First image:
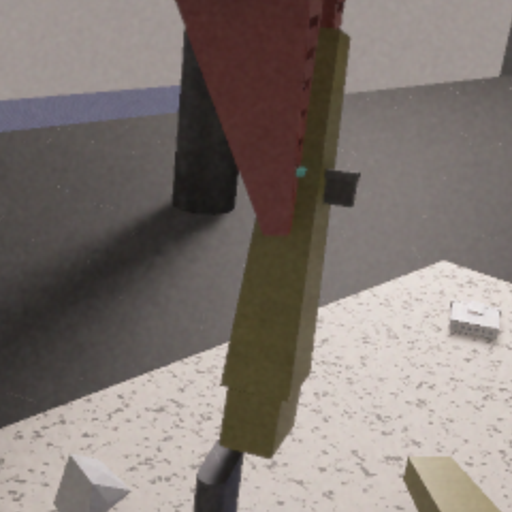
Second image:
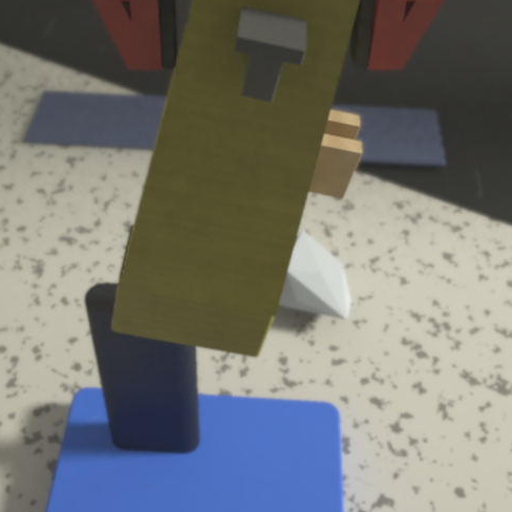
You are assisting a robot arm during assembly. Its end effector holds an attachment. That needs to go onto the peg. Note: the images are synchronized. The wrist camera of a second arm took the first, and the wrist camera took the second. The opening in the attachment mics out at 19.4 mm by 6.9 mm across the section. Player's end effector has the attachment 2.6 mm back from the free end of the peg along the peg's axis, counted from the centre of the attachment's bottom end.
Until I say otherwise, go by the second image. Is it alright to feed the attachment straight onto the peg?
No. Tilt the attachment's top 11 degrees left, pivoting on its lower end. Shift the attachment 8.1 mm left and 7.0 mm to the far side. Then push it straight on.
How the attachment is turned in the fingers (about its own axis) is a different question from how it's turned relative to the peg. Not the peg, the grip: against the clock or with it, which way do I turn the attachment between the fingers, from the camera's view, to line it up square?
against
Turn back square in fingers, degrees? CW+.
-5°
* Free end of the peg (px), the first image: [221, 460]
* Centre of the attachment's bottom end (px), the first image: [257, 435]
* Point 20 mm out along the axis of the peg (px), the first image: [231, 379]
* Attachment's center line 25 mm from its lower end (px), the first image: [275, 327]
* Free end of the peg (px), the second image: [139, 299]
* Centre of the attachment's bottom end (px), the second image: [189, 317]
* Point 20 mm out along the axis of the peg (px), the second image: [129, 216]
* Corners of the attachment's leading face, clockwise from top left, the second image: [122, 276], [262, 303], [259, 359], [110, 332]
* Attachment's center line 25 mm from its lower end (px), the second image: [217, 210]
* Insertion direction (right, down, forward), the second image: [0.00, 0.71, 0.71]
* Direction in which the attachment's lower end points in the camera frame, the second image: [-0.19, 0.69, 0.70]
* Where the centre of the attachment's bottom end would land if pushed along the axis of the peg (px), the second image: [189, 326]
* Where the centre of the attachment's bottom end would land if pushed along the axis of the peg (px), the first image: [256, 445]
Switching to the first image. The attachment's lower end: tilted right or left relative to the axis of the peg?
Left
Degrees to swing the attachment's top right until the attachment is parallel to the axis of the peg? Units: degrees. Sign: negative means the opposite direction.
-2
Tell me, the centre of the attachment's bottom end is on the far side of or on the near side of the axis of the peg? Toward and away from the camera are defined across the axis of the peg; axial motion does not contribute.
Far side
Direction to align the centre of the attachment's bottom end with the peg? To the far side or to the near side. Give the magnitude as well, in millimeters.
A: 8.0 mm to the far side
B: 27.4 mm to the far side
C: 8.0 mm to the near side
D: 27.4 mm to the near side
C
